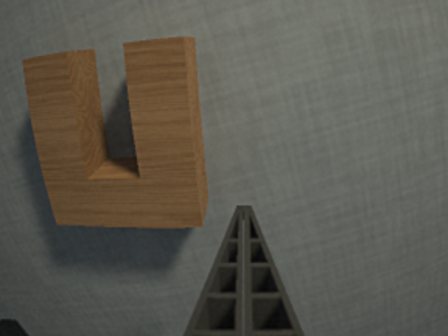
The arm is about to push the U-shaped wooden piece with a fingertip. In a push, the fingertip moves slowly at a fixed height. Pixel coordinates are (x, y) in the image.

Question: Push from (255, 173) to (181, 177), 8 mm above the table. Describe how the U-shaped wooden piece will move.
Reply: It slides, and turns clockwise by about 10° (seen from above).
